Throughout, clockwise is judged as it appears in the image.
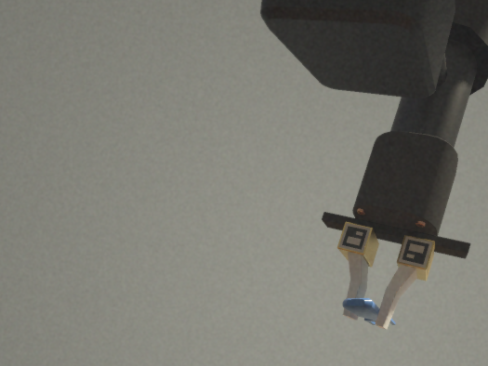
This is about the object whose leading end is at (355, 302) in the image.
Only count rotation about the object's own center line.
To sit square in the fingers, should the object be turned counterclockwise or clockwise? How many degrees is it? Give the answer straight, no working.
clockwise, 17°
